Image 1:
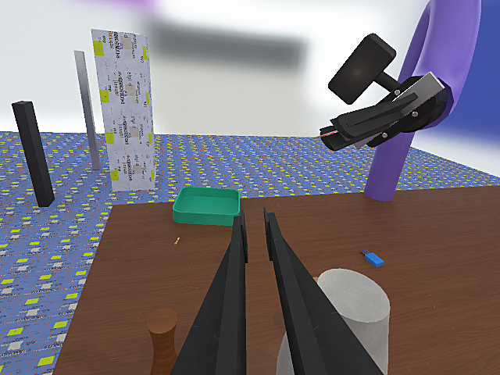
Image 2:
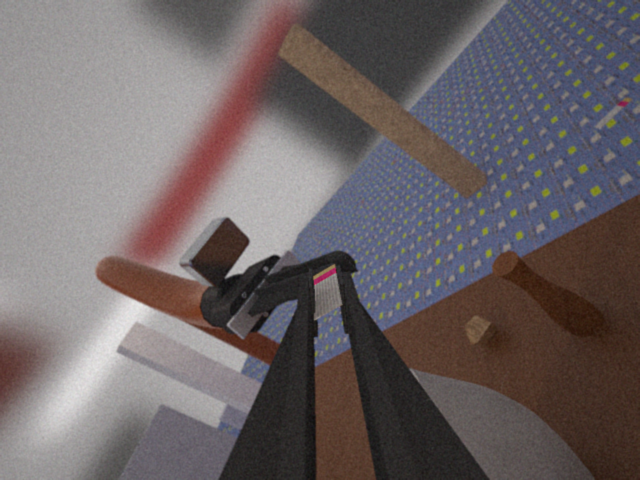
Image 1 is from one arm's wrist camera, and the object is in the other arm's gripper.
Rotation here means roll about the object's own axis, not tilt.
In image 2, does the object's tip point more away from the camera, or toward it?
Away
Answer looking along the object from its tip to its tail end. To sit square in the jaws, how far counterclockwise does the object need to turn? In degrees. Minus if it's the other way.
26.0
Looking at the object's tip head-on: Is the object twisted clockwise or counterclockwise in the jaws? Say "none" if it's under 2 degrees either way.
Clockwise
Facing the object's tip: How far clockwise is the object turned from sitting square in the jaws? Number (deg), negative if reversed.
26.0
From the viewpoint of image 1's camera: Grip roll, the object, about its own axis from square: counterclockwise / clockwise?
Clockwise
